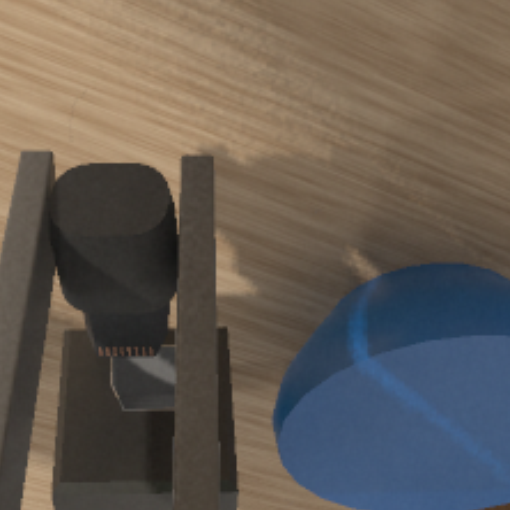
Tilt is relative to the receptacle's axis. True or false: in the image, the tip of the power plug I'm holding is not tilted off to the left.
True
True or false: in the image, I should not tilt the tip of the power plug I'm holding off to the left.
False
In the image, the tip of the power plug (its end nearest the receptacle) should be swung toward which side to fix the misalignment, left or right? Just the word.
left
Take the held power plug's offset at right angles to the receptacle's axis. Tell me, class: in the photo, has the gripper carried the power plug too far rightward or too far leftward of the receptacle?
It has carried it too far leftward.
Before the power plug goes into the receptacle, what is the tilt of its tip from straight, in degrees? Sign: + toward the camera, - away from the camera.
-4°
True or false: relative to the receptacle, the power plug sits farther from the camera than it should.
True
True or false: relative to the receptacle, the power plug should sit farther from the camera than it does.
False
